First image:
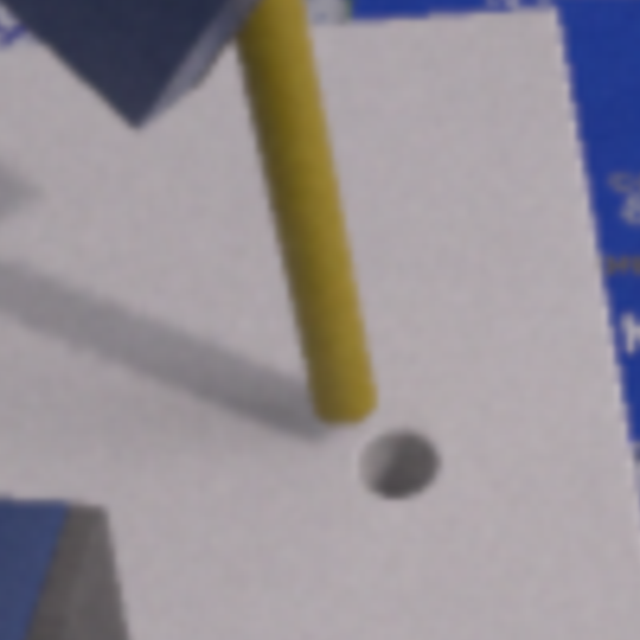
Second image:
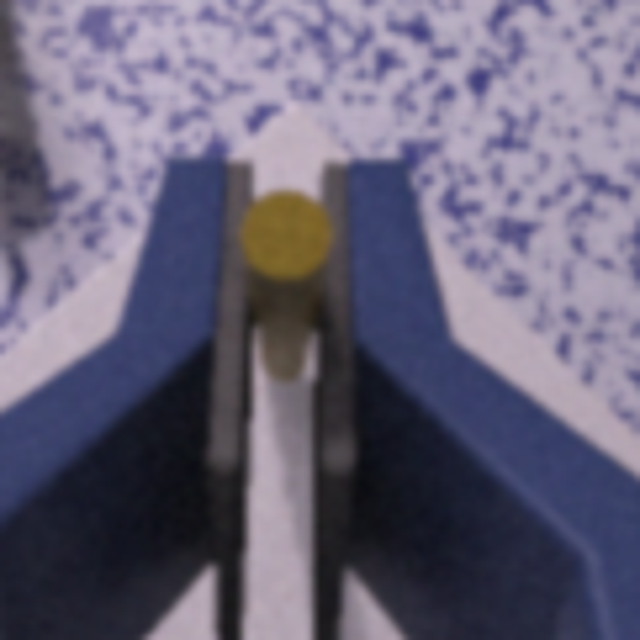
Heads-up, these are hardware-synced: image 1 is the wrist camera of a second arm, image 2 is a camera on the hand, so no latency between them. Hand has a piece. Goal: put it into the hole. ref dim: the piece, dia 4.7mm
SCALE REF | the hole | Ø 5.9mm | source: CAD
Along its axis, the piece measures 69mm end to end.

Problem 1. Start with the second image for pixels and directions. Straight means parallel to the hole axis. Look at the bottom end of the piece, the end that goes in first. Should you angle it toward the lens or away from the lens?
toward

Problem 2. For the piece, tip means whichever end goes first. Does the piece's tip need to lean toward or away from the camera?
It needs to lean toward the camera.

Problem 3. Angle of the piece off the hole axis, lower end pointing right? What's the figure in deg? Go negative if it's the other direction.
1.5

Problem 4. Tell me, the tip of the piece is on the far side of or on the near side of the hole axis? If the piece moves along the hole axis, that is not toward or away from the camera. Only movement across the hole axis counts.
Near side
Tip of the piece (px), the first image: [345, 403]
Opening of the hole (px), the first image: [396, 462]
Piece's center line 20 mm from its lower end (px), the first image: [302, 187]
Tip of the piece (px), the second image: [284, 359]
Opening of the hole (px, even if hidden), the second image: [285, 320]
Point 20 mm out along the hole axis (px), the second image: [302, 257]
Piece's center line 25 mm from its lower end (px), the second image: [284, 330]
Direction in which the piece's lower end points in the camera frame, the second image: [0.03, 0.20, 0.98]
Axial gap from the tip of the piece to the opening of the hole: 2.8 mm
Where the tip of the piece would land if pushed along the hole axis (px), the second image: [282, 366]
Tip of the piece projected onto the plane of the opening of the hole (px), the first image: [348, 425]
